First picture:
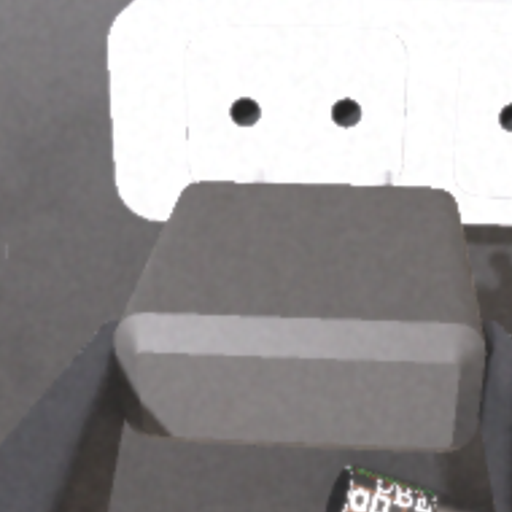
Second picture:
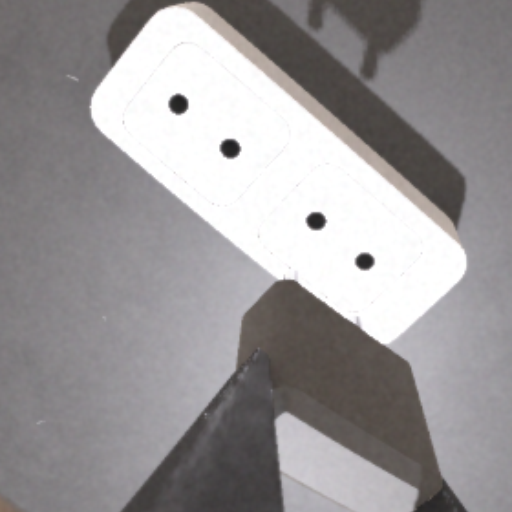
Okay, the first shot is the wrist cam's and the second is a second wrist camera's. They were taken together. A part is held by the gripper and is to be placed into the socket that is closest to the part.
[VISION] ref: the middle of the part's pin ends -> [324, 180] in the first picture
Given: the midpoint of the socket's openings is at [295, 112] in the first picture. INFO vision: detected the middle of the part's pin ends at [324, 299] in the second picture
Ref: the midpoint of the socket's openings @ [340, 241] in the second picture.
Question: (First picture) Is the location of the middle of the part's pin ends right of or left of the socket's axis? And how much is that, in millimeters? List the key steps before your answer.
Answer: Tip at [324, 180], socket at [295, 112]
Gap along the axis ≈ 39.5 mm
Pushed straight in, it lands at [319, 111]
Its miss has a component of 23.8 px right
Scale that way ≈ 5.33 px/mm
Offset = 23.8 / 5.33 = 4.5 mm
Answer: Right, 4.5 mm
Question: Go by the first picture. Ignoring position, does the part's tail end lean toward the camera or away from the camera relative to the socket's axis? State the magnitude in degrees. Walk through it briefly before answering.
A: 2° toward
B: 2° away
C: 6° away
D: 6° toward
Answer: Tip at [324, 180]
50 mm back along its center line: [301, 360]
If it were straight, that would be at [334, 343]
The difference has a component of 17.9 px away from the camera
At about 8.46 px/mm, that's 17.9 / 8.46 = 2.1 mm
Its tail end leans asin(2.1 / 50) = 2° that way, so its tip points toward the camera
Answer: B
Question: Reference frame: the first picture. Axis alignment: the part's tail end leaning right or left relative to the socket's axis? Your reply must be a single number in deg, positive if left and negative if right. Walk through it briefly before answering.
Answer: Tip at [324, 180]
50 mm back along its center line: [301, 360]
If it were straight, that would be at [334, 343]
The difference has a component of 33.9 px left
At about 9.73 px/mm, that's 33.9 / 9.73 = 3.5 mm
Its tail end leans asin(3.5 / 50) = 4° that way, so its tip points right
Answer: 4
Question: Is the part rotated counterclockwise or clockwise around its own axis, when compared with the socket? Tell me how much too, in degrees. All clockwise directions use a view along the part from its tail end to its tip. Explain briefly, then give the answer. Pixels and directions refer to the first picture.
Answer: Across its tip, its midline runs from [247, 178] to [402, 182]
Matched to the socket, that would run from [247, 178] to [402, 183]
So it's rolled about 0°
Answer: 0°
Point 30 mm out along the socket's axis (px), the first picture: [294, 162]
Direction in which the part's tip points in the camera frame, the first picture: [0.07, -0.51, 0.85]
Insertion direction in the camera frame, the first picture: [0.00, -0.48, 0.88]
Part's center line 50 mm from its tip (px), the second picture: [338, 445]
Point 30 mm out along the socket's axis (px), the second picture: [339, 290]
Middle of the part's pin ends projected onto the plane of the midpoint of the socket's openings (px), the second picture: [328, 232]
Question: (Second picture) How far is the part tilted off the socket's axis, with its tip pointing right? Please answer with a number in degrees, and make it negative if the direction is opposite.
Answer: -5
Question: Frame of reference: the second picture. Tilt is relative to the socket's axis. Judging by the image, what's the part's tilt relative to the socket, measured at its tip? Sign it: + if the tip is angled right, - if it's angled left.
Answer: -5°
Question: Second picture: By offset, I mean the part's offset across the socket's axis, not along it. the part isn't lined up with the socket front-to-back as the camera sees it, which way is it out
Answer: forward, toward the camera
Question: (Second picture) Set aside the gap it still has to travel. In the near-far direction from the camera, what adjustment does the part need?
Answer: Move it farther from the camera.
